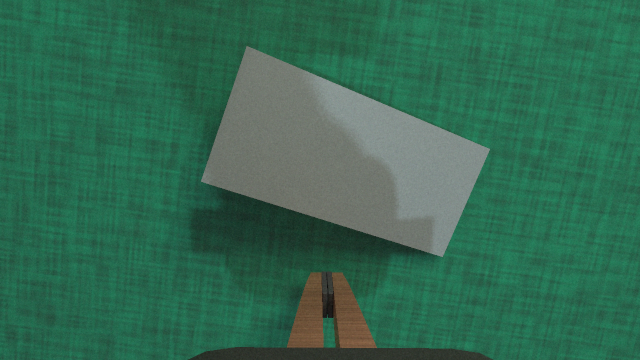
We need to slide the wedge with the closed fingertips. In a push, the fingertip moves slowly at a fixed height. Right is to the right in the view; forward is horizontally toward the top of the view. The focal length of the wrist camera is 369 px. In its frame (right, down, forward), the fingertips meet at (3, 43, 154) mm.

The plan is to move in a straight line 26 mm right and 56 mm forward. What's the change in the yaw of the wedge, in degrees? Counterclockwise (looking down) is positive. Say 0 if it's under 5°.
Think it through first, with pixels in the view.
The push goes from (326, 282) to (391, 148).
In the view, it goes mostly up.
The center of mass is at (323, 150).
The push's line passes right of the center of mass.
Pushing up, right of the center of mass, turns it counterclockwise.
Answer: 41

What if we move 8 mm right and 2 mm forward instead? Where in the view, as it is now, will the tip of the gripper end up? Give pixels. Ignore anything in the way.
(345, 278)

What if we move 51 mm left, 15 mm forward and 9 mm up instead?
(193, 256)

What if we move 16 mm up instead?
(328, 300)
